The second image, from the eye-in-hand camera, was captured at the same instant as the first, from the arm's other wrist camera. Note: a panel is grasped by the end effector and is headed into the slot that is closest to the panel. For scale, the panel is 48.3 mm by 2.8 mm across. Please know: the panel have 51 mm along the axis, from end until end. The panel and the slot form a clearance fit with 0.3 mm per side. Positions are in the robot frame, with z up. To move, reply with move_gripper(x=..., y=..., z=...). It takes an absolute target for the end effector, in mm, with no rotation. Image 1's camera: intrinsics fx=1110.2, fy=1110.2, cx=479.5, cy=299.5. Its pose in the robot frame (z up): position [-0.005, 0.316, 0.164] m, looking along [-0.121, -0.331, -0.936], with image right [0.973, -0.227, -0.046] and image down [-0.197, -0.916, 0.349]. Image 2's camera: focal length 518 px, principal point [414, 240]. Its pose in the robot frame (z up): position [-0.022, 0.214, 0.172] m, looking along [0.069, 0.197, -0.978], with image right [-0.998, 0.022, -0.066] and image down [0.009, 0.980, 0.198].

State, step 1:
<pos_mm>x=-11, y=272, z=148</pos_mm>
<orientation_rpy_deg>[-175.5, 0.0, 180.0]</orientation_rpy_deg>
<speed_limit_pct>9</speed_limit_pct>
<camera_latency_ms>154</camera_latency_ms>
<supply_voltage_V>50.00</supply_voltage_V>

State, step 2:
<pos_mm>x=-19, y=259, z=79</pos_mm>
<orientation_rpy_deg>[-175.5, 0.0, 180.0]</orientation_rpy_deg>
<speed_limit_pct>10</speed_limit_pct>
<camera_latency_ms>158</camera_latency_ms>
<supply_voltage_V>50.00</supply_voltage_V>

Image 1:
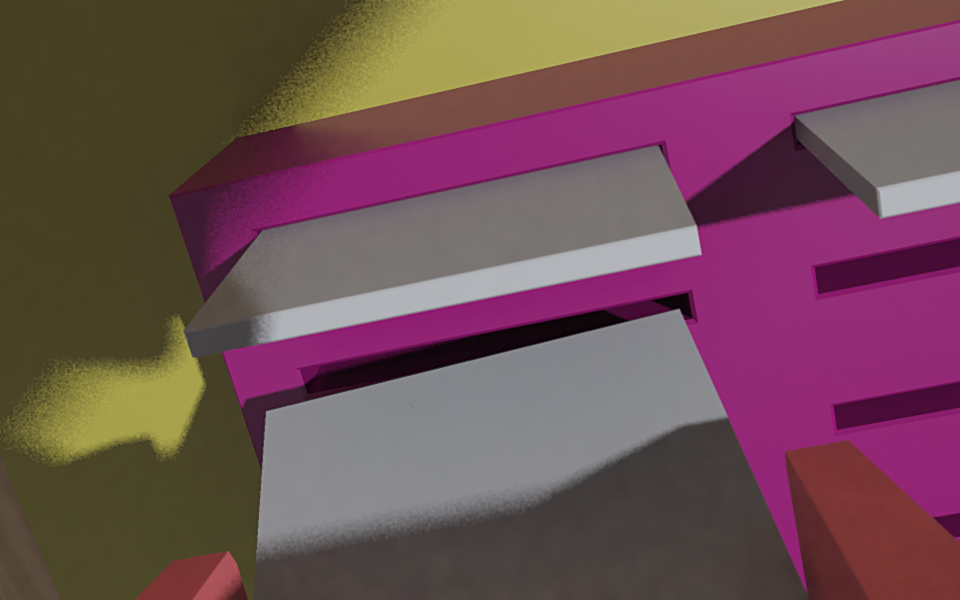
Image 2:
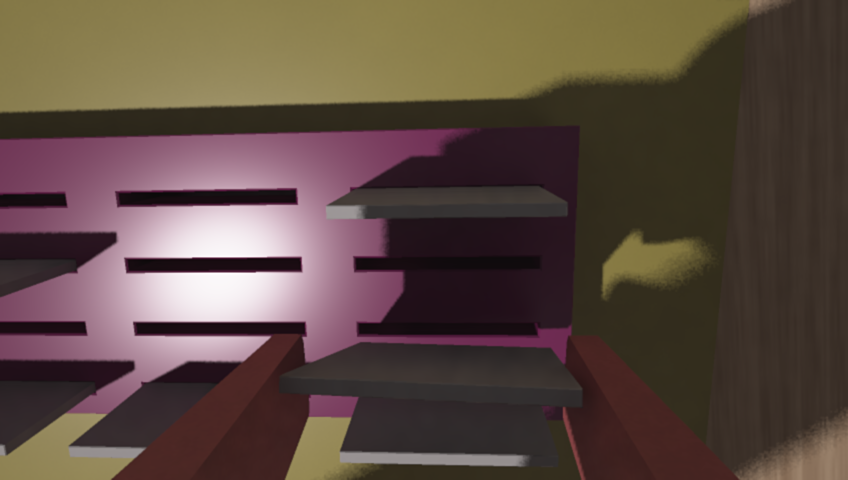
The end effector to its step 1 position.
move_gripper(x=-11, y=272, z=148)
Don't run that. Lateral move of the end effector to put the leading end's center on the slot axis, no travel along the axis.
move_gripper(x=-18, y=257, z=79)
